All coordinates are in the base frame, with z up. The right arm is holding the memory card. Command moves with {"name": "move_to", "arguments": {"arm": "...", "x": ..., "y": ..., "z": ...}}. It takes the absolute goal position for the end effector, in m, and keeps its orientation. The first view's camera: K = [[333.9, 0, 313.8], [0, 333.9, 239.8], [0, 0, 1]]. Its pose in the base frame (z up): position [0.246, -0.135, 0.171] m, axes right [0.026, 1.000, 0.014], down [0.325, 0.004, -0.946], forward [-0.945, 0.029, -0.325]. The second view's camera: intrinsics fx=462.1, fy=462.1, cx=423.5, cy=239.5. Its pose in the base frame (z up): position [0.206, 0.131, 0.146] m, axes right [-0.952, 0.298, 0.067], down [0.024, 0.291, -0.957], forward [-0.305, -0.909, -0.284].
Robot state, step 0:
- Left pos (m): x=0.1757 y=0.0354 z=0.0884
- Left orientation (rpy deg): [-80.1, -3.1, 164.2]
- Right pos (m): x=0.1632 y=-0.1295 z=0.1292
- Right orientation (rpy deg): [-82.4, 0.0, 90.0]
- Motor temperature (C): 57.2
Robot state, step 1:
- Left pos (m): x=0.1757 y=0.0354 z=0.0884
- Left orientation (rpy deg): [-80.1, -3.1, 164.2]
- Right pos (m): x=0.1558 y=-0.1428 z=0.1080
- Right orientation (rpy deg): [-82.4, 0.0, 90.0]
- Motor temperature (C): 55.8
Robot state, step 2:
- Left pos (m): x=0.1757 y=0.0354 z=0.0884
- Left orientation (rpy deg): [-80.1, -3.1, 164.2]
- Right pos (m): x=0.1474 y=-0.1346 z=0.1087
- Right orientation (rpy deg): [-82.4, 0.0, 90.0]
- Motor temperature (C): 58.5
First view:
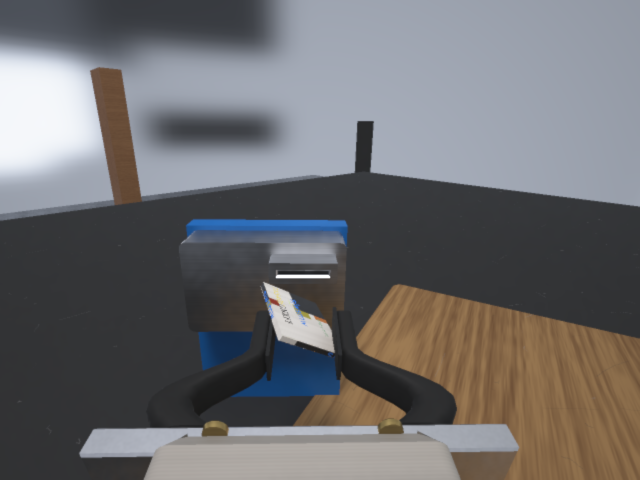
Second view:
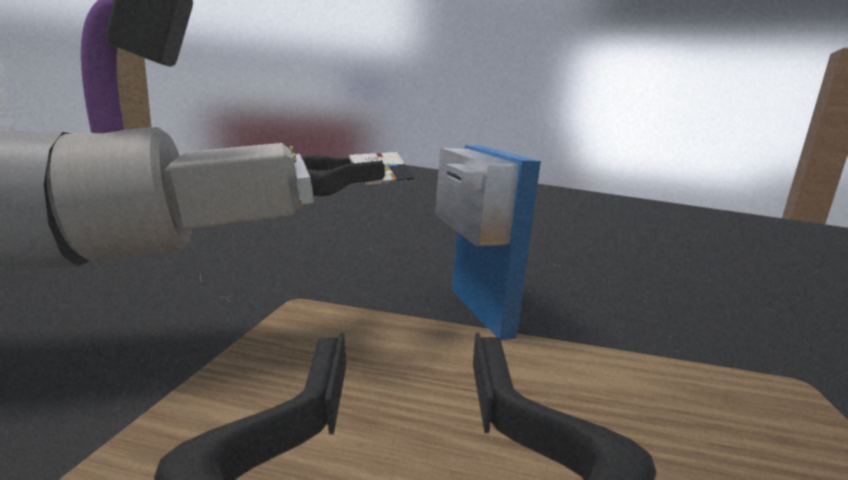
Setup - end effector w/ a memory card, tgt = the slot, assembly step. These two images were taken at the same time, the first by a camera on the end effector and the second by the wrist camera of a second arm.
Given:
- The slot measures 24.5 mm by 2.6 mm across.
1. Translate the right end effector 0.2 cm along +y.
{"name": "move_to", "arguments": {"arm": "right", "x": 0.1474, "y": -0.1326, "z": 0.1087}}

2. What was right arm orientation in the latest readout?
[-82.4, 0.0, 90.0]
